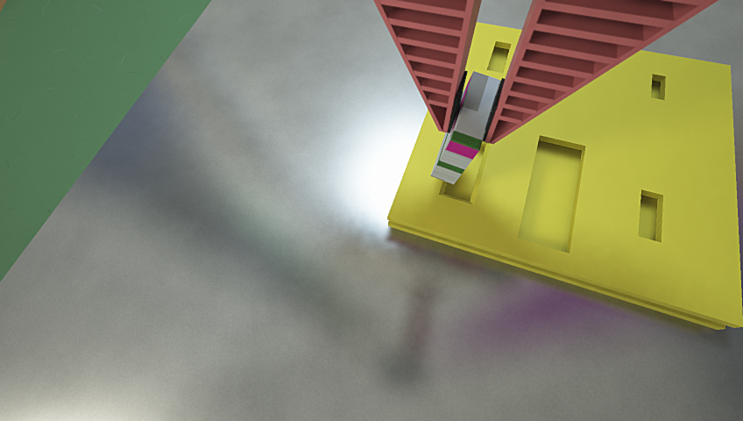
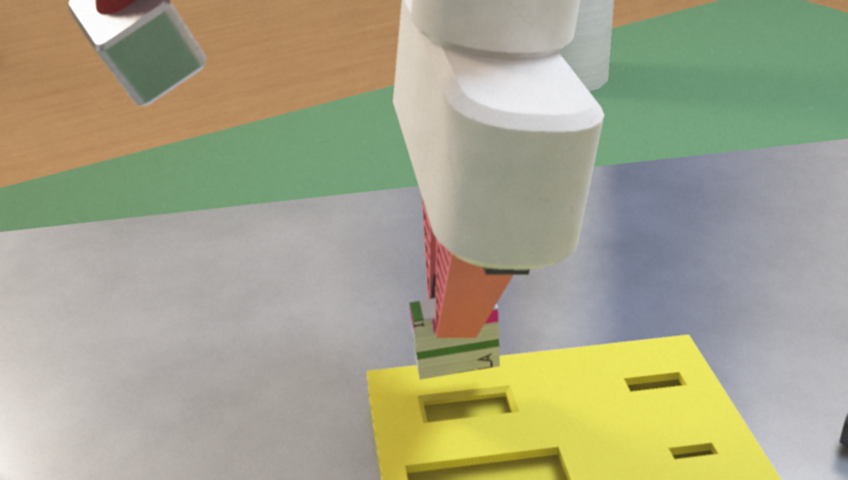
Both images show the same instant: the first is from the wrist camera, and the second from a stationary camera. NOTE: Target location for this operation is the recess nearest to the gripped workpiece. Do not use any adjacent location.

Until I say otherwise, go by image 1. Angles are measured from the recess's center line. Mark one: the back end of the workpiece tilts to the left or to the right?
right

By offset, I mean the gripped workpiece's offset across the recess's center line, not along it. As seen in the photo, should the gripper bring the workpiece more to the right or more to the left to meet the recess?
It should bring it more to the right.

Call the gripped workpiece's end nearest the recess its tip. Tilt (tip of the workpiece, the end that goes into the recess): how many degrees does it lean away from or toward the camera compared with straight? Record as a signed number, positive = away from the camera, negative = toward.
4°

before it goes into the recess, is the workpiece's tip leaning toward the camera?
no
